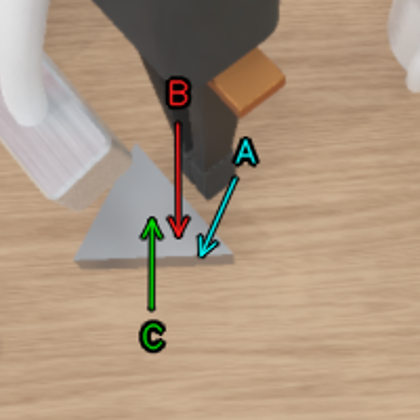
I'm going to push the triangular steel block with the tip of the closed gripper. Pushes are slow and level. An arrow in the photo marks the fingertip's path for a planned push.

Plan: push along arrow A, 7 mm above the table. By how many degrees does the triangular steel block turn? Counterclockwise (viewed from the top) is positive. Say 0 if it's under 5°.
-31

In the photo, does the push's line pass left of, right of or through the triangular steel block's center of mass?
Right of it

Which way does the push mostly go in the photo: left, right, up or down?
down
